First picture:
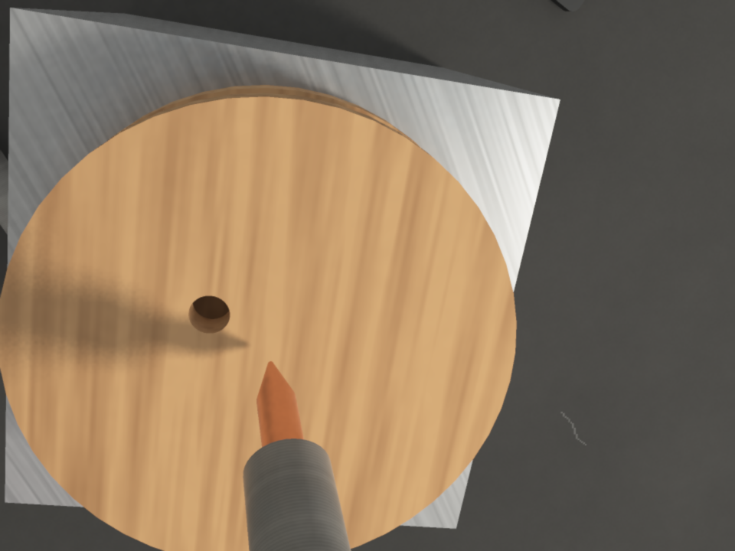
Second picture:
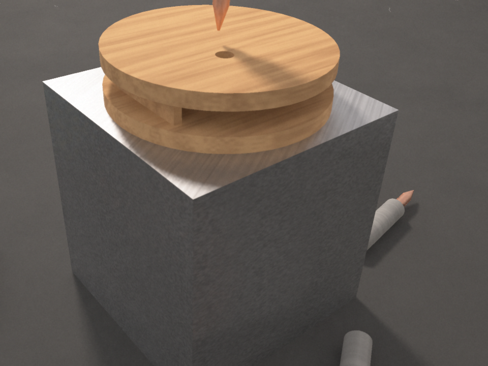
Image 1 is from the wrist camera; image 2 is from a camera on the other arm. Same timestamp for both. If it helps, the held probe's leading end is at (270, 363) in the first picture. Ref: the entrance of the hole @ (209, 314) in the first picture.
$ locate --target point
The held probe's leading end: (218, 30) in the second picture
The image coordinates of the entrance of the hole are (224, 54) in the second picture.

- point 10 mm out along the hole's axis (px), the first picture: (203, 341)
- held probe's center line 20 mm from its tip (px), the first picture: (284, 455)
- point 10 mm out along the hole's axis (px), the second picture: (225, 24)
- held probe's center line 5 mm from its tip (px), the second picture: (219, 15)
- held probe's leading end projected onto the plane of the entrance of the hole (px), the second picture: (218, 42)
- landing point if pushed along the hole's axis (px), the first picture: (270, 352)
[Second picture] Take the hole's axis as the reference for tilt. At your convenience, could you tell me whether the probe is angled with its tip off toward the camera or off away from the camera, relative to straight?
Toward
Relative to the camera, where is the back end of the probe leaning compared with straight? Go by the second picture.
Away from the camera
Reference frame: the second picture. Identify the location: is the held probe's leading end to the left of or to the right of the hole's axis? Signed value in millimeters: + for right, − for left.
-2
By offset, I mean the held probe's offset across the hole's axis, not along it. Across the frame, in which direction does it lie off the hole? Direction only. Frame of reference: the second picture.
left
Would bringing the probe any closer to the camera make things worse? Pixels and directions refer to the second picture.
No
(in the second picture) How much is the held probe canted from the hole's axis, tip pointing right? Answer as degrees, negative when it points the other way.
-4
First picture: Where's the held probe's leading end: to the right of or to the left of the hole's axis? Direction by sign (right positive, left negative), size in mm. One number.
+10
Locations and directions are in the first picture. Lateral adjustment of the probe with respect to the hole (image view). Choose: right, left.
Left
